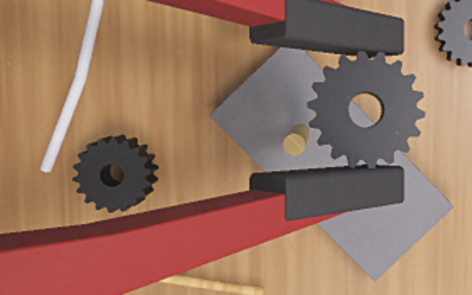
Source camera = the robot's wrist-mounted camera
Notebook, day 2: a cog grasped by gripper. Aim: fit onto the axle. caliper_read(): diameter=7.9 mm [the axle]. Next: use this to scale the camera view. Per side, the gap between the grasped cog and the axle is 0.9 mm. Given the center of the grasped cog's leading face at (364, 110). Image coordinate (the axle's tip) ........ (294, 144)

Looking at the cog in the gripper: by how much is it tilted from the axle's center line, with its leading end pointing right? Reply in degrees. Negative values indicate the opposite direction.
-1
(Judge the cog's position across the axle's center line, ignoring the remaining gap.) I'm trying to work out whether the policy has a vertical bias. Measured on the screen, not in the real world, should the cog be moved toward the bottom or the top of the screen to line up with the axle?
Bottom
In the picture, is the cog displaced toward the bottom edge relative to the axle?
No
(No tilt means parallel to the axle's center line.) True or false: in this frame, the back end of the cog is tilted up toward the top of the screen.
True
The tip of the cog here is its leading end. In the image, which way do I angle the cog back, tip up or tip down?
Tip up
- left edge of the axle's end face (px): (283, 144)
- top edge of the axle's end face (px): (293, 133)
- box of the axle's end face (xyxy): [283, 133, 305, 155]
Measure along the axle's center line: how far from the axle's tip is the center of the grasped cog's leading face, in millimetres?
Unclear from nearly end-on: probably 26 to 48 mm. A look from the side would settle it.
